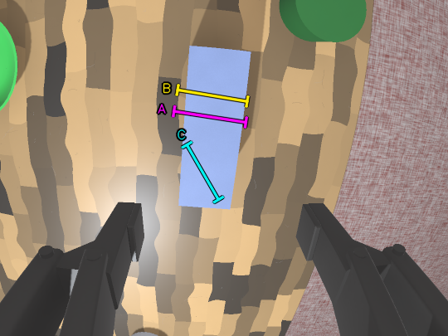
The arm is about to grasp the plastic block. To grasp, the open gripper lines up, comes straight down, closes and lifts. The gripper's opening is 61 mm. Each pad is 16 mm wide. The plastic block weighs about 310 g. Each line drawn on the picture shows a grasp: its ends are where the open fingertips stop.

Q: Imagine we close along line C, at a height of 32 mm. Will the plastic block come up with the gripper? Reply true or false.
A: false
